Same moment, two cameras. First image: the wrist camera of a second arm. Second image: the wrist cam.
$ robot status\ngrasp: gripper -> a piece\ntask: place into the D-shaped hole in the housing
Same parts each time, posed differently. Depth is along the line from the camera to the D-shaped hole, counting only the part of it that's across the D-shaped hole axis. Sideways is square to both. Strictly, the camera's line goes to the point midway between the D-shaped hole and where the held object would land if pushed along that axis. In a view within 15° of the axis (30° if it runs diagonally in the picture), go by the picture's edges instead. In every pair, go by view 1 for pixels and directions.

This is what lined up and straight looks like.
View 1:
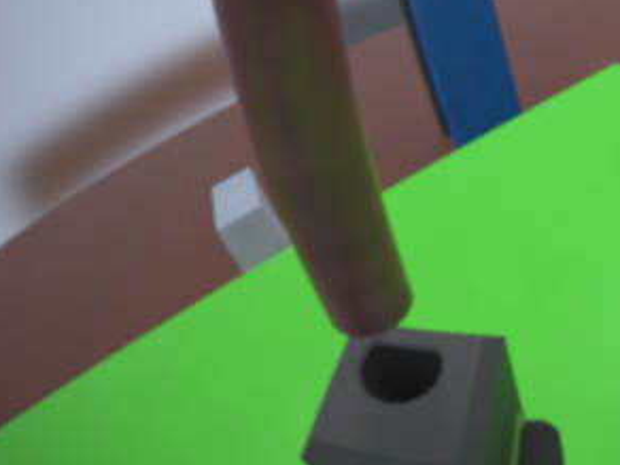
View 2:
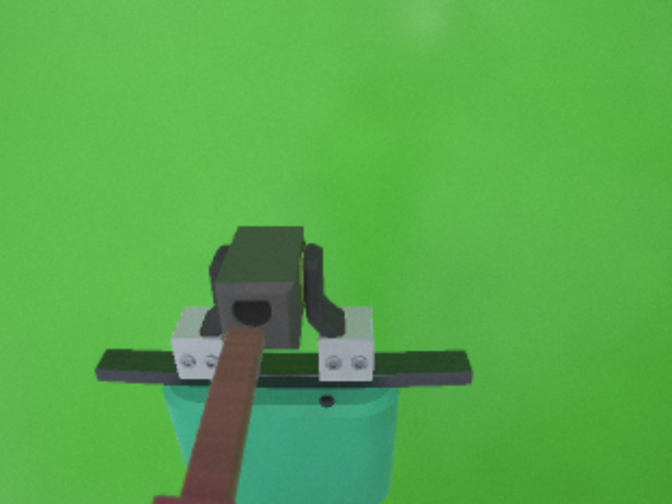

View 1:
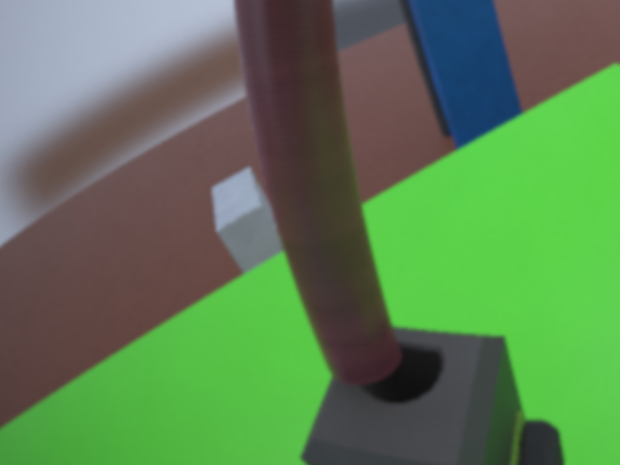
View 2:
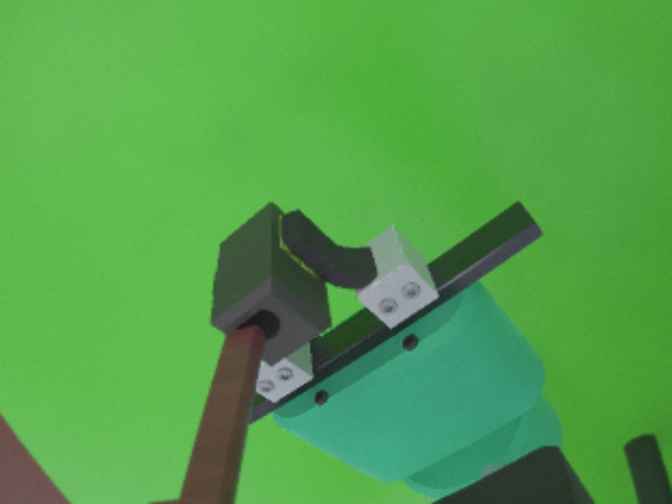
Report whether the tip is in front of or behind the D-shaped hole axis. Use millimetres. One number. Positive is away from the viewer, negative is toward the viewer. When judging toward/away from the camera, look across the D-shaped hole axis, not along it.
3
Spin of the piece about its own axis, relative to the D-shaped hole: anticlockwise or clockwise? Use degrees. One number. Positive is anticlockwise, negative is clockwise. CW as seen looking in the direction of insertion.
-21
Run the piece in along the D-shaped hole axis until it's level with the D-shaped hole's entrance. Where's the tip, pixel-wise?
[365, 360]

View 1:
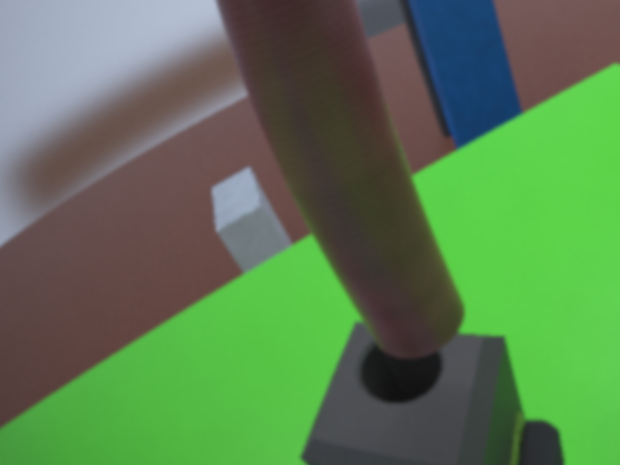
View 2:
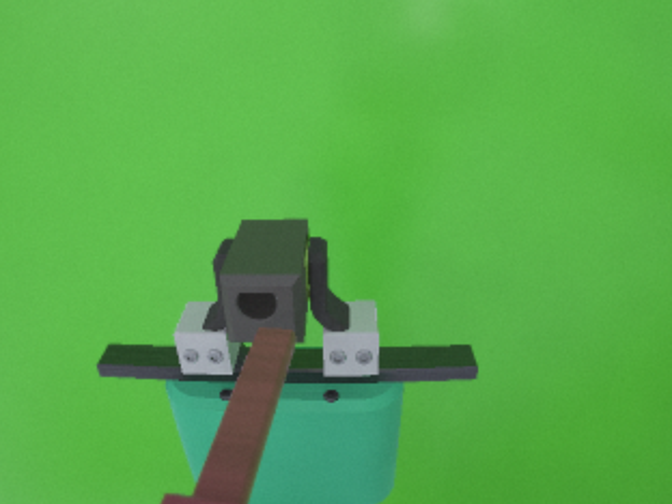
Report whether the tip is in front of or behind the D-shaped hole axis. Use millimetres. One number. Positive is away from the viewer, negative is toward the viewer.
-5
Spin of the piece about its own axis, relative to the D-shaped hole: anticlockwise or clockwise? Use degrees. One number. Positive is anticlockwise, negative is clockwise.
0
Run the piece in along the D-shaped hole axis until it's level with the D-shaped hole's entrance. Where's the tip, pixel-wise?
[445, 384]

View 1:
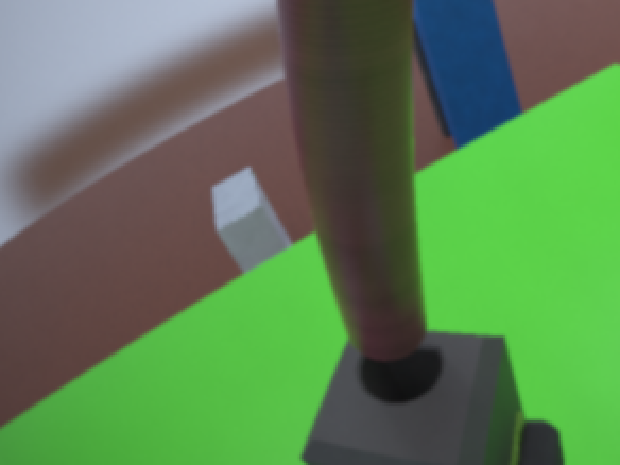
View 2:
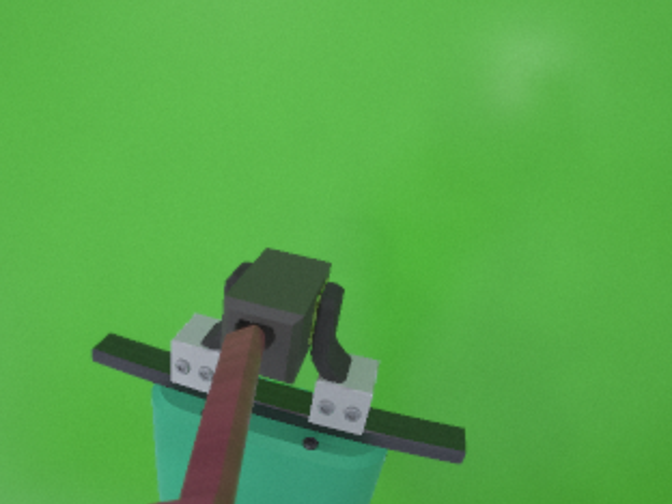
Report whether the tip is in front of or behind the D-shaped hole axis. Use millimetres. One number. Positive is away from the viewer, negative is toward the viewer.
2
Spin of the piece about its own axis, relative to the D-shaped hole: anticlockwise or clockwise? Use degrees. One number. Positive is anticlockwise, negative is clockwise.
31
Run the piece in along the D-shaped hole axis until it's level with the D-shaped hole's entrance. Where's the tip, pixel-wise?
[399, 352]

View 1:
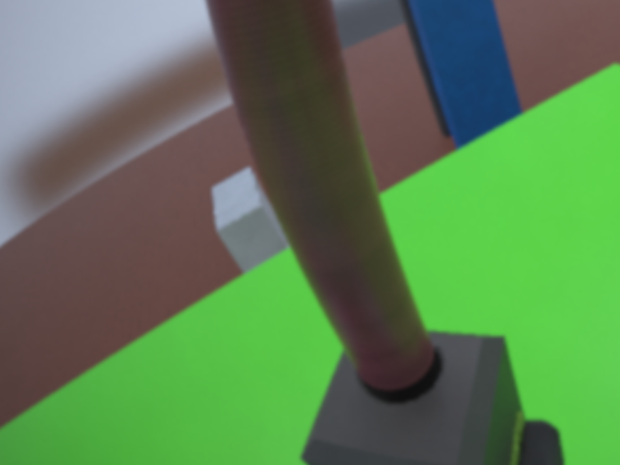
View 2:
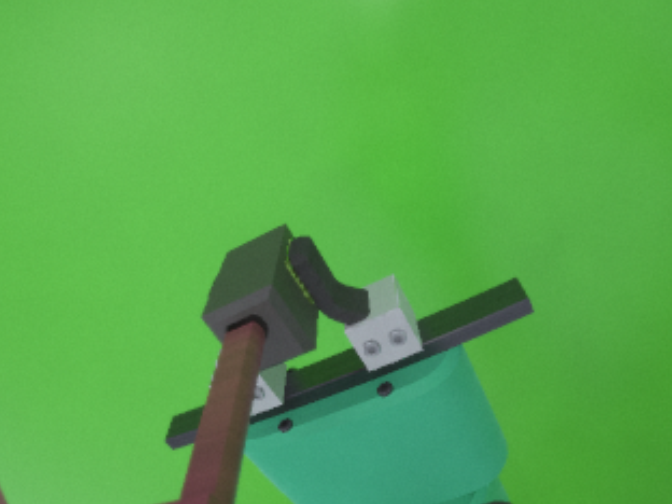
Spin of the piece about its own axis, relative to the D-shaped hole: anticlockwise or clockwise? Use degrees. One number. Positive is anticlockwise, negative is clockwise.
0
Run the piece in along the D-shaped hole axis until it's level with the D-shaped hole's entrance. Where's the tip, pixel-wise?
[399, 365]

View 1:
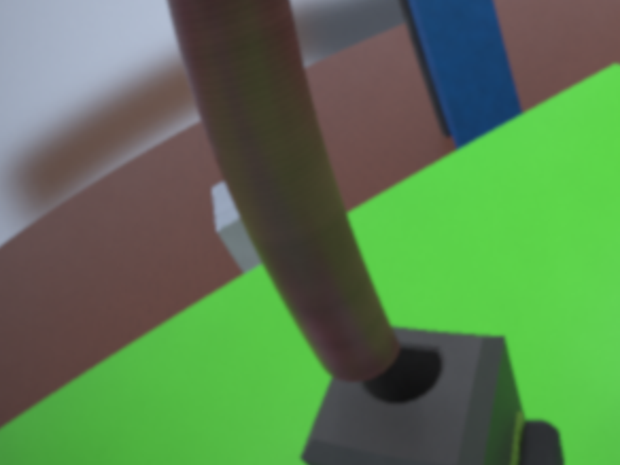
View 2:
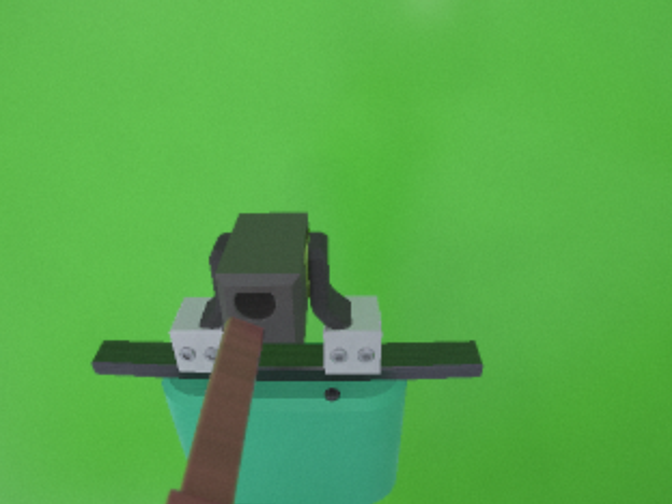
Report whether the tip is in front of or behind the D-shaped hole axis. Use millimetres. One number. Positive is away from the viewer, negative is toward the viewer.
-1
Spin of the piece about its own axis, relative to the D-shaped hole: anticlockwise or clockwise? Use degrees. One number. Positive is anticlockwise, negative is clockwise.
-25
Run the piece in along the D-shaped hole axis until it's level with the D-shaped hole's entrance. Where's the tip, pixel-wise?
[378, 381]
